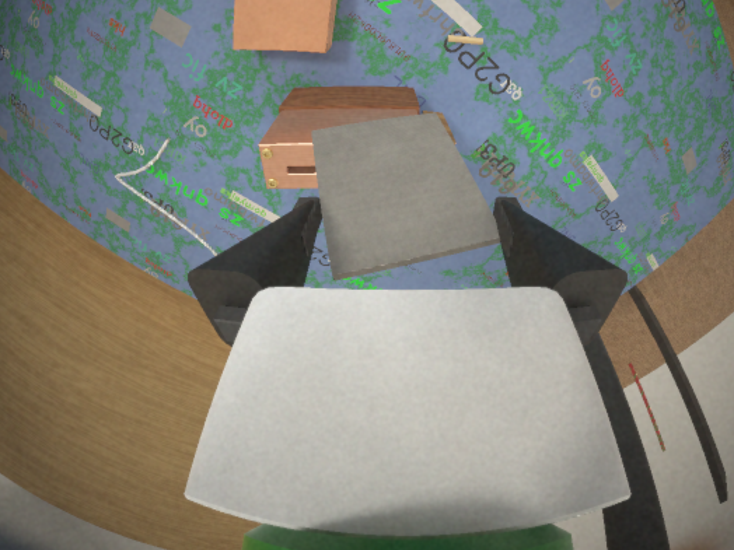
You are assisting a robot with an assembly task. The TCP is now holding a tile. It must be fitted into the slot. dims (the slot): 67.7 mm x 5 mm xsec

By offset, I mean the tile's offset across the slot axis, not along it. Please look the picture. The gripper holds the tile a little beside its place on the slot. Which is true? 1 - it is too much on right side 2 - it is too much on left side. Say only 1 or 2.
1
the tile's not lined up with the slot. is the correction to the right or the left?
to the left
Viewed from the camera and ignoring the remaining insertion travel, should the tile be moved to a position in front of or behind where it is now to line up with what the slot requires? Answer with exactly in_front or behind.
behind
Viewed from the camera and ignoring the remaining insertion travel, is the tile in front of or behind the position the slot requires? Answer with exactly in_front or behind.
in_front
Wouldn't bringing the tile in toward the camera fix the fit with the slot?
No
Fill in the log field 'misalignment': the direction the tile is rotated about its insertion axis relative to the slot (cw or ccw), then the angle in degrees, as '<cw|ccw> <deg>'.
ccw 3
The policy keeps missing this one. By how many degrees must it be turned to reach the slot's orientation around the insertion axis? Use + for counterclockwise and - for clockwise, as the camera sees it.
-3°
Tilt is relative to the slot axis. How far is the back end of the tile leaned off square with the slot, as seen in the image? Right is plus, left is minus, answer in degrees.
14°
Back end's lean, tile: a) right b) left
a
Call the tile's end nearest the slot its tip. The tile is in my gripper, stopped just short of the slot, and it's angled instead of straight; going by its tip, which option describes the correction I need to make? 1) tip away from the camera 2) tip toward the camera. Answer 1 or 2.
1
